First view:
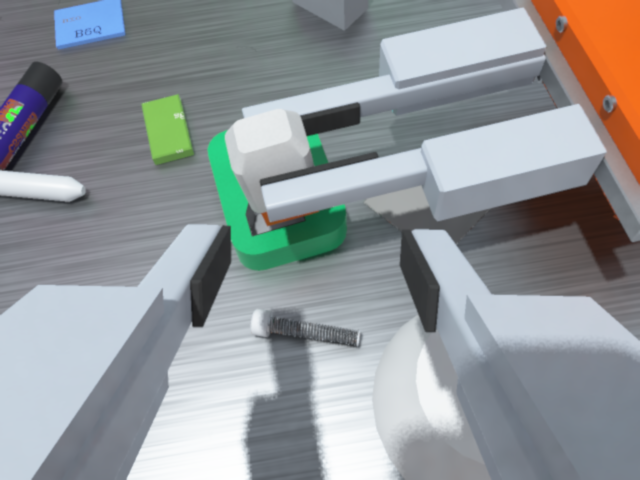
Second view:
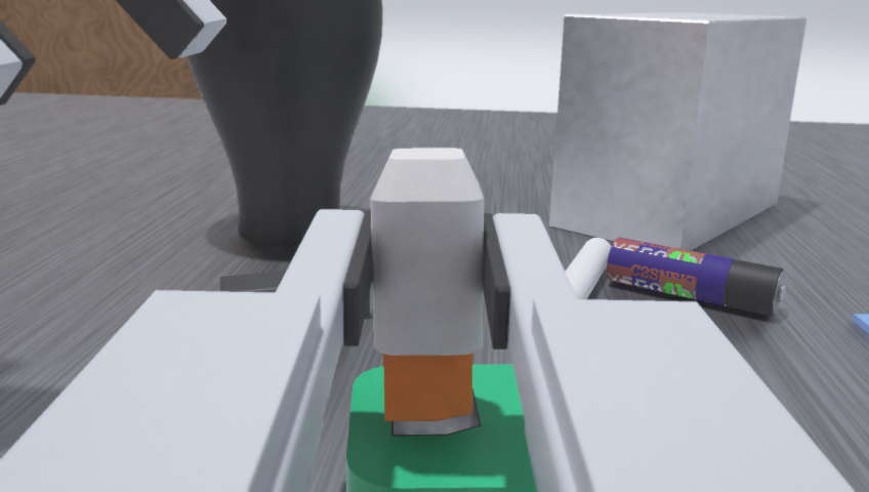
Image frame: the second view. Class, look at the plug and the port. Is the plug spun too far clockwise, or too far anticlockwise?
clockwise

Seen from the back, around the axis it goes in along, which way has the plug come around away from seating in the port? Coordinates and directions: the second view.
Clockwise

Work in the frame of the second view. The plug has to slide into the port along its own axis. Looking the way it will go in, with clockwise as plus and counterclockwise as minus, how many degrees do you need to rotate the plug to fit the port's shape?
-3°

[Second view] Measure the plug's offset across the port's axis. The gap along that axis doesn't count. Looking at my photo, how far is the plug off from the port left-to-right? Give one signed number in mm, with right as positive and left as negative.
-1 mm

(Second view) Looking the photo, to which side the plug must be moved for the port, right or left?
Right

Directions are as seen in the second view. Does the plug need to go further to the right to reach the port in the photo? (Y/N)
Y

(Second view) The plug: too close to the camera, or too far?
Too close

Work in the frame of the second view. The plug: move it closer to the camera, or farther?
Farther

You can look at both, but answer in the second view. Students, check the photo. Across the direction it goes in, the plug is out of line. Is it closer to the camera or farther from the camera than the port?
Closer

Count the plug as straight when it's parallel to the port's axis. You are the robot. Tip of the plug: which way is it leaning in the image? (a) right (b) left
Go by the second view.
a

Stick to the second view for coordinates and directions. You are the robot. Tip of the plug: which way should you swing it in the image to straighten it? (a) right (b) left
b

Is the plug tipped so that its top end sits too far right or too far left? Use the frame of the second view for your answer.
left

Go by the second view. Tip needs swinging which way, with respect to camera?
Away from the camera.
